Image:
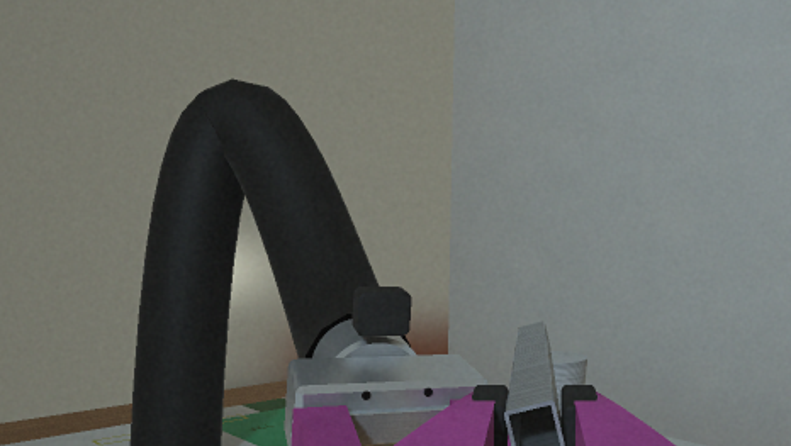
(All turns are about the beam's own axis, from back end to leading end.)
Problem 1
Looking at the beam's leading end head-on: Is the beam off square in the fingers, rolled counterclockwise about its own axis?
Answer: no
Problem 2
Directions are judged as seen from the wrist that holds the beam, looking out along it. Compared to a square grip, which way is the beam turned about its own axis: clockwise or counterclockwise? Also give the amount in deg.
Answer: counterclockwise, 13°
